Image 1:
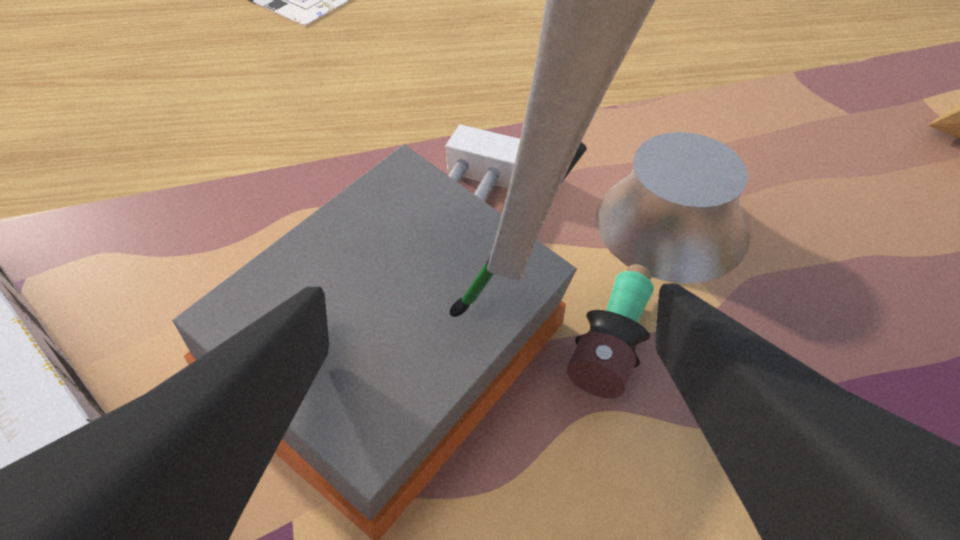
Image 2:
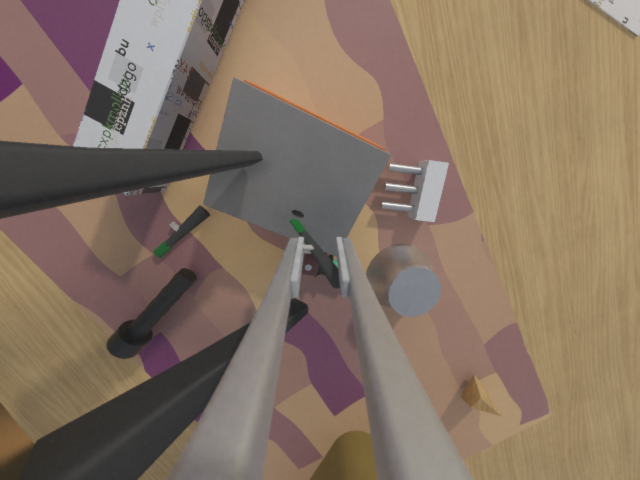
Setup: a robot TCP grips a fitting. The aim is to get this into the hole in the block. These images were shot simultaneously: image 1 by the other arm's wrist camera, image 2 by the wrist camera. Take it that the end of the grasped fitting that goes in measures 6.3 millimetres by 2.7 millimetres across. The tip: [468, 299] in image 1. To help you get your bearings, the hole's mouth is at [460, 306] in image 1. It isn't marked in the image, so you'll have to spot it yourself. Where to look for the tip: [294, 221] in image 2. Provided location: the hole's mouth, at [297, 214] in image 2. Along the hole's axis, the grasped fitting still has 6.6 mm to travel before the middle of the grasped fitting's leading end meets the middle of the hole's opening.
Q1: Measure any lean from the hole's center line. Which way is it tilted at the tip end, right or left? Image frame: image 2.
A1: left
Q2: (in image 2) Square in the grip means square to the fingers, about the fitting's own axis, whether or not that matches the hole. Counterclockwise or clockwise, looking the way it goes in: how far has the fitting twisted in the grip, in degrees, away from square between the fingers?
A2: clockwise, 29 degrees
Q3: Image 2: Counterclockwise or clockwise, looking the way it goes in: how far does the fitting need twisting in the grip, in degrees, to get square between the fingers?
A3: counterclockwise, 29 degrees
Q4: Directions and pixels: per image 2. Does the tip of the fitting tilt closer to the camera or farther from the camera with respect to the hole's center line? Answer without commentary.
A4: closer
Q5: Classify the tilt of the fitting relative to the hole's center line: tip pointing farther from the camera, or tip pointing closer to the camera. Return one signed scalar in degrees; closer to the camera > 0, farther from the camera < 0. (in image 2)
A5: +9
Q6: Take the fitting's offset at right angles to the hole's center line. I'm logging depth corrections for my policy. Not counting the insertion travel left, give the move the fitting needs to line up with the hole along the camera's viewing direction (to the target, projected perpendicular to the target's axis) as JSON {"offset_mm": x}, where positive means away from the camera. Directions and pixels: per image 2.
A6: {"offset_mm": -1.9}
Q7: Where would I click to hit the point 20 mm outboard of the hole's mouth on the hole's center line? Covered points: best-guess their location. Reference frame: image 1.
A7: [470, 262]
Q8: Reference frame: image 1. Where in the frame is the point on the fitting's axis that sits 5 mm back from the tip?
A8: [479, 284]
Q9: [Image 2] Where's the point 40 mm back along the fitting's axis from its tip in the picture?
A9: [334, 275]
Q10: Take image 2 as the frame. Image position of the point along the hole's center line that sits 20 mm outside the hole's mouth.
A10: [294, 228]
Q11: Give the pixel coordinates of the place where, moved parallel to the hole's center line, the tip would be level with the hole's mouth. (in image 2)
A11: [295, 216]
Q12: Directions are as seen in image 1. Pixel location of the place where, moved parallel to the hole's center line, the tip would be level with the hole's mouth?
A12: [465, 312]
